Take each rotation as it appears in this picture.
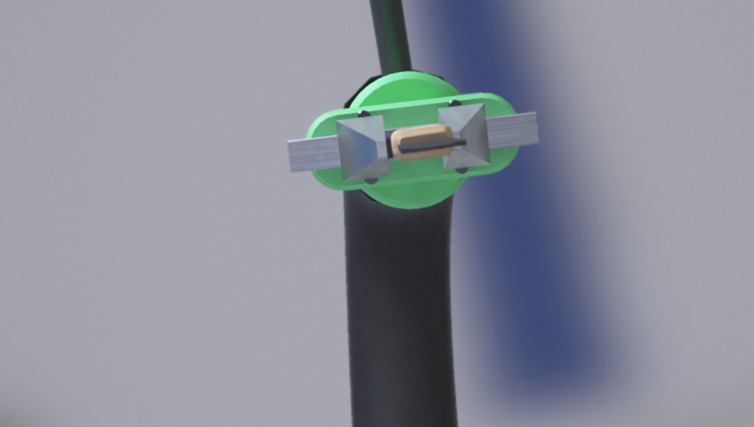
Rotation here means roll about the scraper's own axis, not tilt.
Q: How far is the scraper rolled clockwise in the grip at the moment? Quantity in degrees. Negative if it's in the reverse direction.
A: -1
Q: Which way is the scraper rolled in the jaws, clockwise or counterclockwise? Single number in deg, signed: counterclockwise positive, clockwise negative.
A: 1
